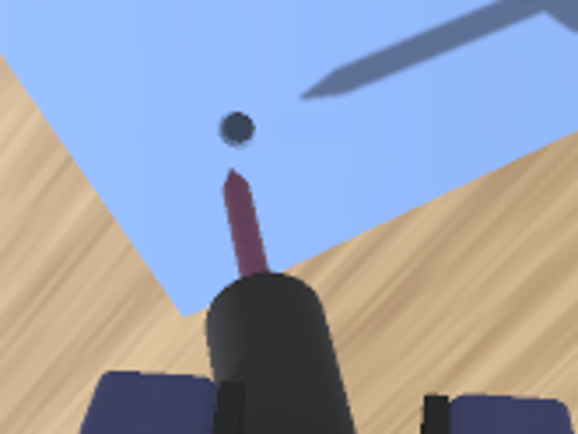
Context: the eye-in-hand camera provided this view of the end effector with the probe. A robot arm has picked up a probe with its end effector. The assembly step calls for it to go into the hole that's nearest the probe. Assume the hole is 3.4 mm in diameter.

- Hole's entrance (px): (238, 129)
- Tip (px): (231, 169)
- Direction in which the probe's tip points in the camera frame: [-0.16, -0.66, 0.73]
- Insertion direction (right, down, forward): [0.03, -0.64, 0.77]
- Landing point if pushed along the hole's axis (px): (238, 133)
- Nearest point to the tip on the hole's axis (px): (232, 165)

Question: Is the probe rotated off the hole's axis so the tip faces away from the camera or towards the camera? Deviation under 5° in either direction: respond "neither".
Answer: neither

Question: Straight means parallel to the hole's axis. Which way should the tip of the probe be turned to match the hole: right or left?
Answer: Right

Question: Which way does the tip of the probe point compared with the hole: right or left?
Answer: Left

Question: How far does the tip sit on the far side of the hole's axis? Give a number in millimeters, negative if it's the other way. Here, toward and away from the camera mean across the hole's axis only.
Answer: 0.5
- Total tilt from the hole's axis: 11°
